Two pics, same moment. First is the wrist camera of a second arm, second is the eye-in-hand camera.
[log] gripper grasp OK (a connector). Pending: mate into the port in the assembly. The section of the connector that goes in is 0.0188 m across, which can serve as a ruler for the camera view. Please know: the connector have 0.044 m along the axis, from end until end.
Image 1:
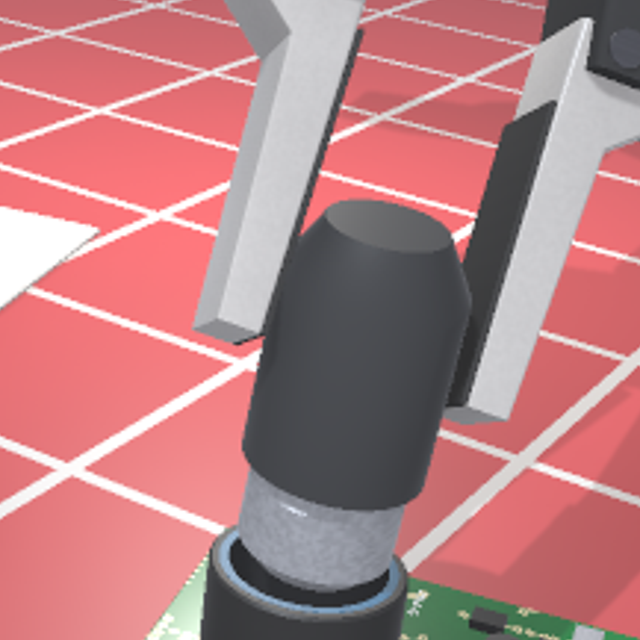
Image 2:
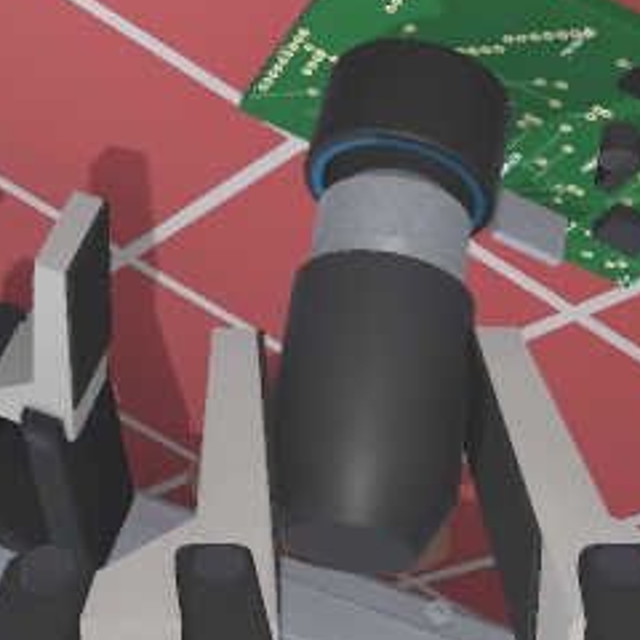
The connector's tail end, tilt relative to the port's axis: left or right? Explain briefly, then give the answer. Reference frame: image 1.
Tip at [309, 559]
30 mm back along its center line: [361, 339]
If it were straight, that would be at [341, 332]
The difference has a component of 21.4 px right
At about 8.85 px/mm, that's 21.4 / 8.85 = 2.4 mm
Its tail end leans asin(2.4 / 30) = 5° that way, so its tip points left
Answer: Right

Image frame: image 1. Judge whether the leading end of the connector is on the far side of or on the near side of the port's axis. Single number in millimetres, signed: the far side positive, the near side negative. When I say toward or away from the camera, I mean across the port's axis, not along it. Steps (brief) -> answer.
Image 1: tip at [309, 559], port at [308, 563]
Image 2: tip at [396, 198], port at [397, 192]
Let g be the gap along the axis, d the offset away from image 1's camera, and s the offset to the right in image 1
s ≈ 0.1 mm
In image 1 it looks 0.5 mm out along the axis: 0.86 g + 0.51 d = 0.5
In image 2 it looks 0.7 mm out along the axis: 0.82 g - 0.56 d + 0.06 s = 0.7
Solving: g = 0.7 mm, d = -0.2 mm
Answer: -0.2

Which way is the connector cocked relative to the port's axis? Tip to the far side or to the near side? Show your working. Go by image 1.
If it were straight, the connector would be seen about 60° from end-on
It's seen about 58° from end-on
Its tail end leans 60 - 58 = 2° to the near side, so its tip points to the far side
Answer: Far side

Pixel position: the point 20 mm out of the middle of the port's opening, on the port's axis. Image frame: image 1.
[329, 415]

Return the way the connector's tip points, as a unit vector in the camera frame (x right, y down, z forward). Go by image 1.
[-0.15, 0.89, 0.42]

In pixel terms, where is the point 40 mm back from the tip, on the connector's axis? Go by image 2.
[355, 510]

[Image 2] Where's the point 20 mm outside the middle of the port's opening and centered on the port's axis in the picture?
[366, 331]

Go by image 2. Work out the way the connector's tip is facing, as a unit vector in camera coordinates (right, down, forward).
[0.21, -0.75, 0.63]

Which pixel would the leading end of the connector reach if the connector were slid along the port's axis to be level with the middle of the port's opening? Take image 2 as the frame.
[397, 193]

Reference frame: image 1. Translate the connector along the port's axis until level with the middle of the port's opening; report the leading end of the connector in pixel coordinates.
[309, 564]
